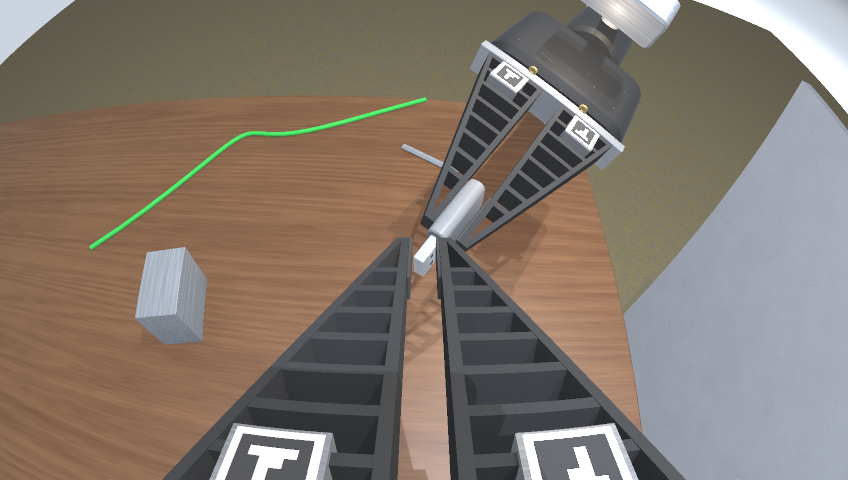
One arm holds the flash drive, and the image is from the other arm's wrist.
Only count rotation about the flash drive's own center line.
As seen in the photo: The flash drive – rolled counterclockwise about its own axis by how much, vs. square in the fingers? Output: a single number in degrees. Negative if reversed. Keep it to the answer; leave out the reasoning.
17
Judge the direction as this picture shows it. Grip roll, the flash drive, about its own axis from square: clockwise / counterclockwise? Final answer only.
counterclockwise
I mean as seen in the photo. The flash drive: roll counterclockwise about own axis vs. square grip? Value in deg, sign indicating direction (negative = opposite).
17
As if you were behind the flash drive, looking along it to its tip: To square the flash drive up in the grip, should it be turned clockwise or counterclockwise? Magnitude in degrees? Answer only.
17 deg counterclockwise
